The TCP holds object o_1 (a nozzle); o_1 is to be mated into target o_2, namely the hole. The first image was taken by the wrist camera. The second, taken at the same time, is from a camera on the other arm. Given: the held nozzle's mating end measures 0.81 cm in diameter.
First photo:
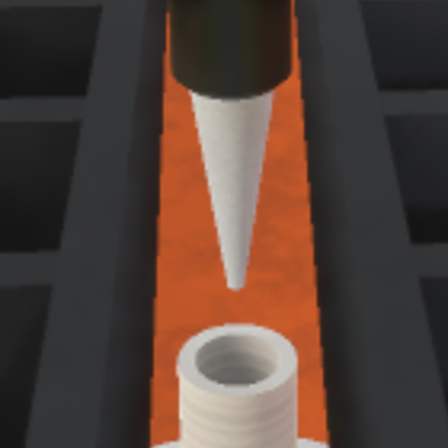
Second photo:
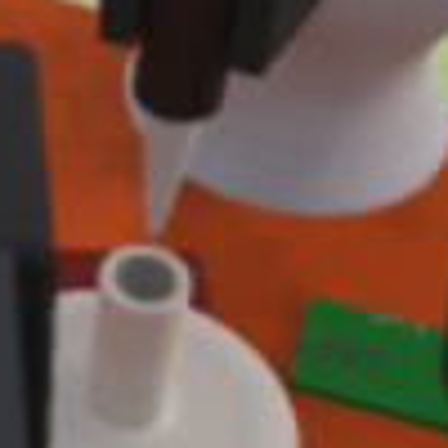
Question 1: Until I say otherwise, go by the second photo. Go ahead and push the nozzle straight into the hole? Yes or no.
Yes. It's lined up and straight, so slide it straight in.

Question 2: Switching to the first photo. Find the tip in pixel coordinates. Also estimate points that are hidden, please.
x=236, y=284

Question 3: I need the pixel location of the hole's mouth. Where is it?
x=237, y=359

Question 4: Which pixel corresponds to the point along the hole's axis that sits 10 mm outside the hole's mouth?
x=236, y=275

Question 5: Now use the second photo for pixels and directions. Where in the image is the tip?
x=153, y=231

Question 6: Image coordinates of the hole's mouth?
x=145, y=278

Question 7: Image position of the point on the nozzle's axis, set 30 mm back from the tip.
x=183, y=53

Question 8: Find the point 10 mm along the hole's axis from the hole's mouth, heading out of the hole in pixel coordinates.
x=154, y=224

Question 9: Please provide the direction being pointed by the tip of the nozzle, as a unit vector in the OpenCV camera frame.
[-0.03, 0.79, 0.61]

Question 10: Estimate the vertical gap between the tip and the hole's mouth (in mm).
8.9 mm

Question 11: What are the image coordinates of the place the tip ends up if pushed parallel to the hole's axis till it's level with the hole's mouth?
x=145, y=278

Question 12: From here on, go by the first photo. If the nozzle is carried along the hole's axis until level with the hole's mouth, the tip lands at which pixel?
x=237, y=358

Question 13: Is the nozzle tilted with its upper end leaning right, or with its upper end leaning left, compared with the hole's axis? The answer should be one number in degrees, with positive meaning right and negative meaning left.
0

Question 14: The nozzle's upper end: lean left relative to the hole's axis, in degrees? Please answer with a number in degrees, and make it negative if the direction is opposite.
0
